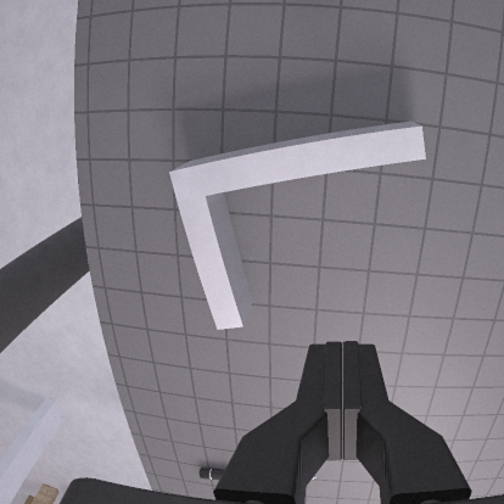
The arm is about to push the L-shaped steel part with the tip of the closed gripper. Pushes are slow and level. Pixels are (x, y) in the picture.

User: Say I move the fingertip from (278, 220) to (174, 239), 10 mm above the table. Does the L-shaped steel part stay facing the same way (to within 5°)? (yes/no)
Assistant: no
